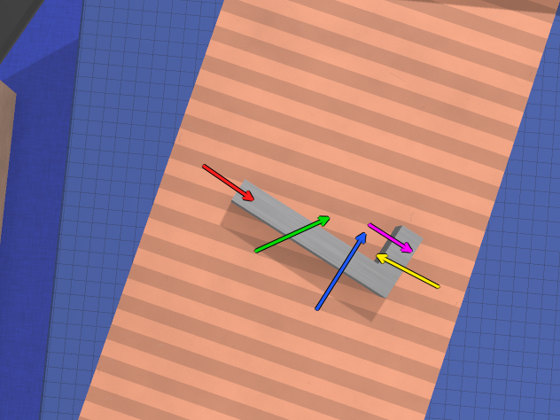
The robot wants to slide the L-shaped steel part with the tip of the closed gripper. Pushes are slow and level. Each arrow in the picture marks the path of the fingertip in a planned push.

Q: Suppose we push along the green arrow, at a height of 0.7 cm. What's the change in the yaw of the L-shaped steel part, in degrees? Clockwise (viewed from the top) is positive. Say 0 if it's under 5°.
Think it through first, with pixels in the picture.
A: The push goes from [256, 250] to [327, 218].
In the picture, it goes mostly right.
The center of mass is at [330, 241].
The push's line passes above the center of mass.
Pushing right, above the center of mass, turns it clockwise.
Answer: 26
